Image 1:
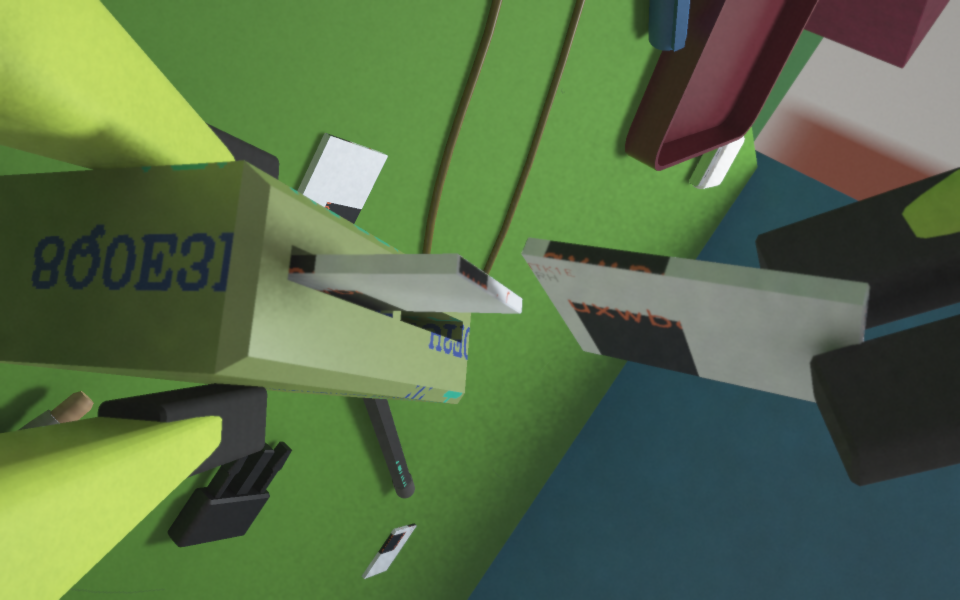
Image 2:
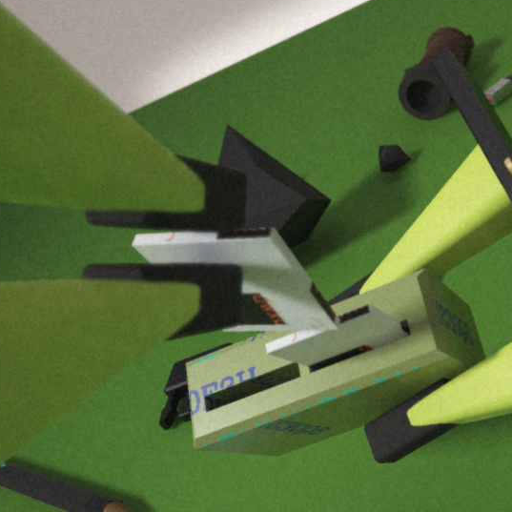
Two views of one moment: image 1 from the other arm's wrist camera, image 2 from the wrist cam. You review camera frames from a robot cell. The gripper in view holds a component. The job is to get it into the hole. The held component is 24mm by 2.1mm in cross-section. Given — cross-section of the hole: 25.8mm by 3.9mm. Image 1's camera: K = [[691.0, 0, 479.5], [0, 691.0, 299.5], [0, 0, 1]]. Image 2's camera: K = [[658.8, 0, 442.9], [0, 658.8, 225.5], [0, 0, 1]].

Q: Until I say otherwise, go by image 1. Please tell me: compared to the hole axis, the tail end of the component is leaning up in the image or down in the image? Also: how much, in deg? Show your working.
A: Leading end at (557, 300)
20 mm back along its center line: (730, 332)
If it were straight, that would be at (737, 302)
The difference has a component of 29.3 px down in the image
At about 9.4 px/mm, that's 29.3 / 9.4 = 3.1 mm
Its tail end leans asin(3.1 / 20) = 9° that way, so its leading end points up in the image
Answer: Down, 9 deg
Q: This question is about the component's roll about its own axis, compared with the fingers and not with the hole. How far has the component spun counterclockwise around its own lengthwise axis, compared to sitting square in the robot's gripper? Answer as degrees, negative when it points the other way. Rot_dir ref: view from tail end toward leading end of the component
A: 4
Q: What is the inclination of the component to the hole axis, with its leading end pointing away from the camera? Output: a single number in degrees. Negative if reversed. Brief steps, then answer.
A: If it were straight, the component would be seen about 77° from end-on
It's seen about 65° from end-on
Its tail end leans 77 - 65 = 12° toward the camera, so its leading end points away from the camera
Answer: 12
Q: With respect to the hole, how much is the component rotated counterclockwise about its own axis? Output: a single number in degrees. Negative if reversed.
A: -17
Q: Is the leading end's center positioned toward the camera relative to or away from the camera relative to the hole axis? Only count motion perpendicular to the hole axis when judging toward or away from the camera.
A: Toward
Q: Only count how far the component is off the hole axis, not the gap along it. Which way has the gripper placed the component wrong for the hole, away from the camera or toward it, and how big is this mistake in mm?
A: Toward the camera, 23.9 mm.
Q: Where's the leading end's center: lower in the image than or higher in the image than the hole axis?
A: Higher
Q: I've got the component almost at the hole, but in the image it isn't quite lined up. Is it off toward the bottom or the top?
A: top
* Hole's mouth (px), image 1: (435, 321)
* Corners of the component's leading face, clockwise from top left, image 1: (526, 237), (587, 336), (582, 350), (519, 253)
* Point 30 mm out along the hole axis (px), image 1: (620, 326)
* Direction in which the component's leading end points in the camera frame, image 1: [-0.84, -0.17, 0.51]
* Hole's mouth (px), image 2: (251, 386)
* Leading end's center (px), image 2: (281, 326)
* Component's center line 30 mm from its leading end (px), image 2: (207, 243)
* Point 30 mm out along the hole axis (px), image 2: (163, 366)
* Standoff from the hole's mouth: 25.8 mm
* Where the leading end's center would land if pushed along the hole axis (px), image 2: (341, 350)
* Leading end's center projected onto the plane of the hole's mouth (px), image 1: (364, 297)
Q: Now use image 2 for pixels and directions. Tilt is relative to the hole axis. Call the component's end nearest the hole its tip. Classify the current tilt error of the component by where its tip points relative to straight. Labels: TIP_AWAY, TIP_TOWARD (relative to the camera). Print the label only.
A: TIP_AWAY
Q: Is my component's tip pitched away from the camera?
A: Yes.
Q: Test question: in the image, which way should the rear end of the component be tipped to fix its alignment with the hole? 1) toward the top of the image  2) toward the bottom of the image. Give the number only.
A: 2
